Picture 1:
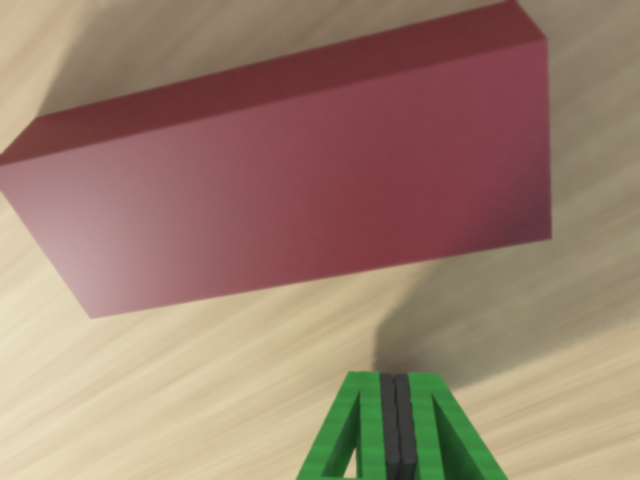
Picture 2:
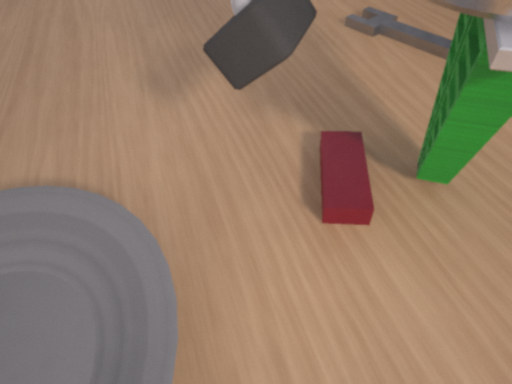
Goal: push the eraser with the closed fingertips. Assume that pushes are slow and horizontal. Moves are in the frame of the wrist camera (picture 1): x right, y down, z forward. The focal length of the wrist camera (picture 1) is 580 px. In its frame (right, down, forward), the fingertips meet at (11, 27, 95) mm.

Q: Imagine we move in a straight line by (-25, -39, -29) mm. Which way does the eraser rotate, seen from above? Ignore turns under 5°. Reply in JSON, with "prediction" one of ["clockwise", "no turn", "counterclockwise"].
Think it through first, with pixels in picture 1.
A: The push goes from (389, 402) to (202, 134).
In picture 1, it goes mostly up.
The center of mass is at (281, 175). Projected to the push's height, it's at (282, 168).
The push's line passes left of the center of mass.
Pushing up, left of the center of mass, turns it clockwise.
Answer: {"prediction": "clockwise"}

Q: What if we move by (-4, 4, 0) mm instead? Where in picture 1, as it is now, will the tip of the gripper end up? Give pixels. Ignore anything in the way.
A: (366, 429)
